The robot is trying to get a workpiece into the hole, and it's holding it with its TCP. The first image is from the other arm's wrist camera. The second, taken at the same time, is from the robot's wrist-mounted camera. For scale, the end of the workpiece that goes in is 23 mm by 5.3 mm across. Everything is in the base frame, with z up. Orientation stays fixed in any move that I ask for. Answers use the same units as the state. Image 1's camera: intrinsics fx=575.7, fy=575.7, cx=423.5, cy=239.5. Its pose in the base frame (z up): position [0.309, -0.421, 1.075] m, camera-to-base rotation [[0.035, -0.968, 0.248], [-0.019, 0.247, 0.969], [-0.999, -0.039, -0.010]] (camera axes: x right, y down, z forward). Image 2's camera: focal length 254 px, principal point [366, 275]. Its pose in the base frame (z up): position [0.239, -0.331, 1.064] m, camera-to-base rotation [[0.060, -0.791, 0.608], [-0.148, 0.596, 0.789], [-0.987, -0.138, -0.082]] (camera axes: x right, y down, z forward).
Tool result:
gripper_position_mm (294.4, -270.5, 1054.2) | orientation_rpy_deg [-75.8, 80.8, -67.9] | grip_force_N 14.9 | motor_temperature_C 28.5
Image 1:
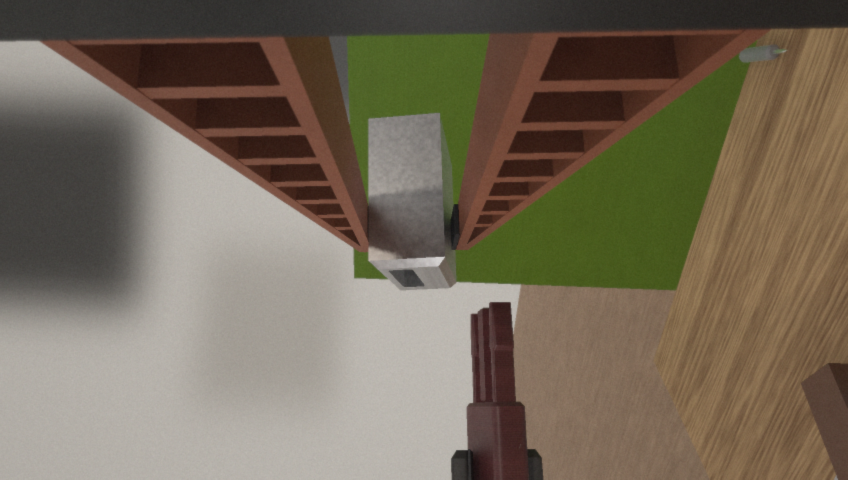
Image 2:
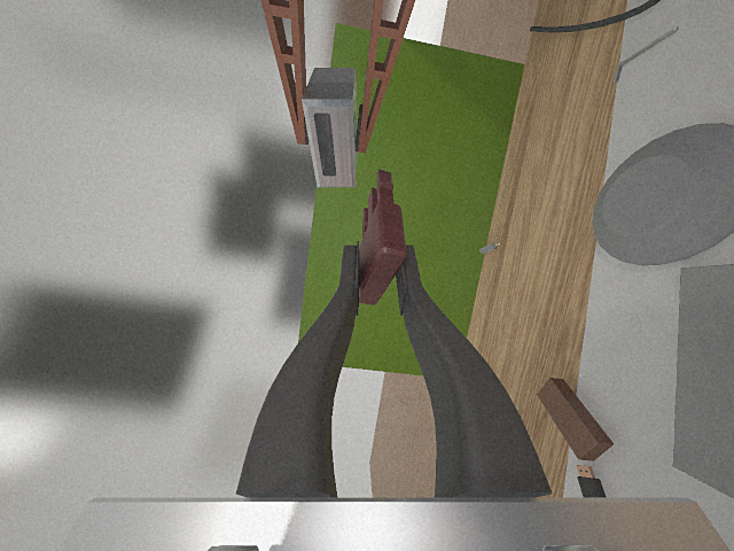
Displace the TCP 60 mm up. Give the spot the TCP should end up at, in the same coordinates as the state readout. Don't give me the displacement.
(294.4, -270.5, 1114.2)
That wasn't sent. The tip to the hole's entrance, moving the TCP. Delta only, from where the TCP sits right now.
(4.8, -12.7, 21.7)
